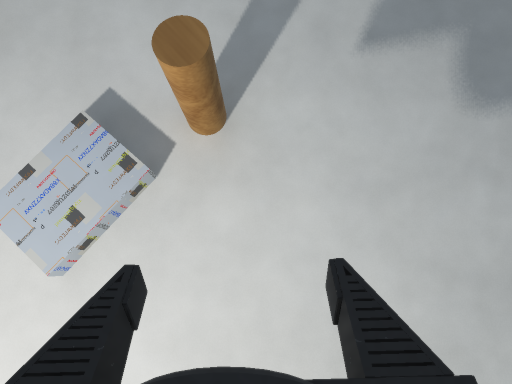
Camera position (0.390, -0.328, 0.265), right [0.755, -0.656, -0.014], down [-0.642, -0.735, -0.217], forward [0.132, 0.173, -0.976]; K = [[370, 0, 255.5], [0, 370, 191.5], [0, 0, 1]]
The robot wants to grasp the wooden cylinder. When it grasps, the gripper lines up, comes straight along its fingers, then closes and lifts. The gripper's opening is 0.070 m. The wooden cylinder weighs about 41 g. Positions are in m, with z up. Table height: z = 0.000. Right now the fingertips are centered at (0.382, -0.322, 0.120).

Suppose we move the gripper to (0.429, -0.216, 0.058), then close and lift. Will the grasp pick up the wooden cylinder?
Yes
